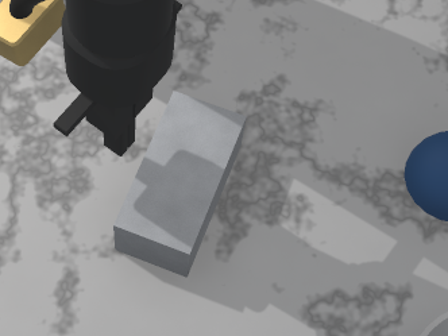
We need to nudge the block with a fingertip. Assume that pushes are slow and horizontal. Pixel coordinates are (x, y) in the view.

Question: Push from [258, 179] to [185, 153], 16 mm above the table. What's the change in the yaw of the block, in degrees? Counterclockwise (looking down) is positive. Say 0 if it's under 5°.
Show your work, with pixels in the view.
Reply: In the view, it goes mostly left.
The center of mass is at [180, 183]. Projected to the push's height, it's at [180, 188].
The push's line passes above the center of mass.
Pushing left, above the center of mass, turns it counterclockwise.
Answer: 33
